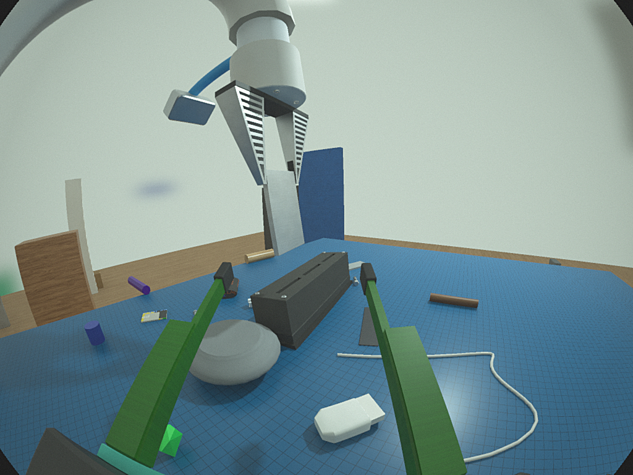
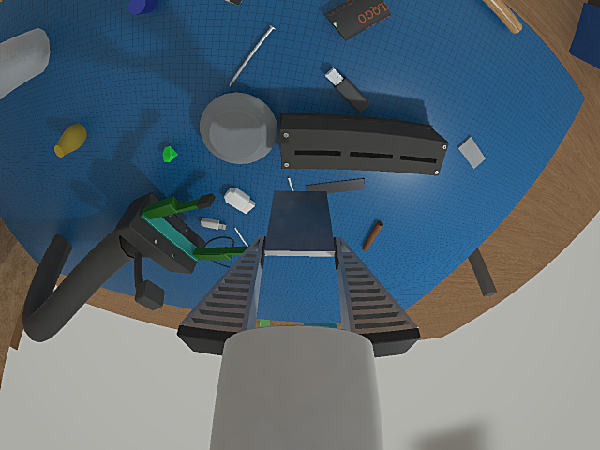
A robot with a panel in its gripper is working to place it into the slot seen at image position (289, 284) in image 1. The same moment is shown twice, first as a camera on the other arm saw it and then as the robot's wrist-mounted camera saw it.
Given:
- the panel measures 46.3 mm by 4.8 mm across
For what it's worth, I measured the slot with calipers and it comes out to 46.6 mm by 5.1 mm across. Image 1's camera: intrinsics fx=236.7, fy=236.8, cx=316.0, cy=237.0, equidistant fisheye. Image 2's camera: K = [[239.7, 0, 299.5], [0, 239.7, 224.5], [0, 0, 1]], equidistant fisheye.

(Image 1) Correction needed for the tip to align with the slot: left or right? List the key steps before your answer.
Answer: Tip at (290, 249), slot at (289, 284)
Gap along the axis ≈ 43.2 mm
Pushed straight in, it lands at (296, 292)
Its miss has a component of 6.4 px right
Scale that way ≈ 0.98 px/mm
Offset = 6.4 / 0.98 = 6.5 mm
So: Left

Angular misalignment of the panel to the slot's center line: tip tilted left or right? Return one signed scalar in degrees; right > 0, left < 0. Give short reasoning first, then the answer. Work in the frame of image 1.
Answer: Tip at (290, 249)
50 mm back along its center line: (282, 195)
If it were straight, that would be at (284, 195)
The difference has a component of 1.8 px left
At about 1.1 px/mm, that's 1.8 / 1.1 = 1.6 mm
Its back end leans asin(1.6 / 50) = 2° that way, so its tip points right
So: 2

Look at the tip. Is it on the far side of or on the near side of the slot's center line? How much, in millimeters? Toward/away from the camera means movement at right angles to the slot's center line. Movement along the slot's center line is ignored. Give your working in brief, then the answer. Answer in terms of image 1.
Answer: Image 1: tip at (290, 249), slot at (289, 284)
Image 2: tip at (300, 193), slot at (318, 152)
Let g be the gap along the axis, d the offset away from image 1's camera, and s the offset to the right in image 1
s ≈ 6.5 mm
In image 1 it looks 32.2 mm out along the axis: 0.94 g + 0.33 d = 32.2
In image 2 it looks -21.0 mm across the axis (right is positive): 0.92 d + 0.38 s = -21.0
Solving: g = 43.2 mm, d = -25.5 mm
So: Near side, 25.5 mm
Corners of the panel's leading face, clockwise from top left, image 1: (274, 255), (300, 243), (304, 243), (279, 255)
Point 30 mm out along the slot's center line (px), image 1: (285, 257)
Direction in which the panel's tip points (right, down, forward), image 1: [0.14, 0.98, 0.15]
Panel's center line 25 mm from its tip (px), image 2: (300, 210)
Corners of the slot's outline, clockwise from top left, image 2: (294, 150), (341, 151), (340, 155), (294, 154)
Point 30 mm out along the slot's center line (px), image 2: (320, 167)
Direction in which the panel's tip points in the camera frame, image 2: [0.01, -0.65, 0.76]
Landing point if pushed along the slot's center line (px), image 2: (300, 169)

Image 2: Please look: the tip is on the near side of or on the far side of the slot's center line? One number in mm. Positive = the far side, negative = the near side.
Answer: 17.7

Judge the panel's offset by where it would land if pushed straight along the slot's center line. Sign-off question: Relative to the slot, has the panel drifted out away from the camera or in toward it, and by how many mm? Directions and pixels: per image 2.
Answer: Out away from the camera, 17.7 mm
